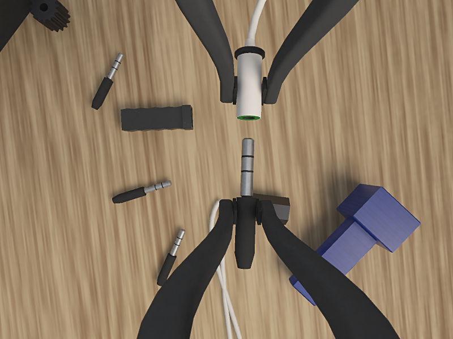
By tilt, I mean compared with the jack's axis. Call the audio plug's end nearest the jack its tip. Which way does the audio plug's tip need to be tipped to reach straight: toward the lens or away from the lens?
Toward the lens, by 3.4°.
